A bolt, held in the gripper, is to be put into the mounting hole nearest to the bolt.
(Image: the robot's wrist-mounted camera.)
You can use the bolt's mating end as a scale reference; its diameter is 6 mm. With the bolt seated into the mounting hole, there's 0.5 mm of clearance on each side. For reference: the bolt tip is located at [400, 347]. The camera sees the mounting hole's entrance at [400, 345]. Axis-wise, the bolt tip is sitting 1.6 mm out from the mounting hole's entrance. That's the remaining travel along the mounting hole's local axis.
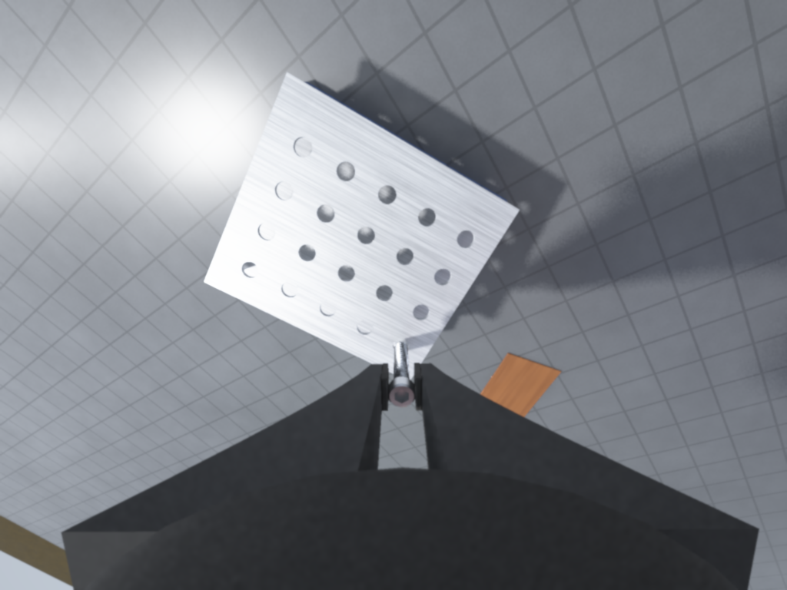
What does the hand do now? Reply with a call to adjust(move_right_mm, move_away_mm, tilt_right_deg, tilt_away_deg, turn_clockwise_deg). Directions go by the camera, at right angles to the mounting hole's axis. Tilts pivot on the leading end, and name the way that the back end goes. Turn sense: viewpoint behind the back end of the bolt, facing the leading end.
adjust(0.1, -0.1, 0, 0, 0)
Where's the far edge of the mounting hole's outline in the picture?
[401, 352]
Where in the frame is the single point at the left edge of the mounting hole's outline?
[392, 345]
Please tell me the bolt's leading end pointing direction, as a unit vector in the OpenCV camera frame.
[0.01, -0.31, 0.95]
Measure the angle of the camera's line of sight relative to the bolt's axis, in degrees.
26.3
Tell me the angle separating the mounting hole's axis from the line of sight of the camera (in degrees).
26.0
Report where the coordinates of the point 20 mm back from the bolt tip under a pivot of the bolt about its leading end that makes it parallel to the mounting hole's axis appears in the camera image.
[401, 371]
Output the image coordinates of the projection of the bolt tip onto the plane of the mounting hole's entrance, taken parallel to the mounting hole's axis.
[400, 345]
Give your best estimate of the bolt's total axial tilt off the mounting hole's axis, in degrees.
0.0
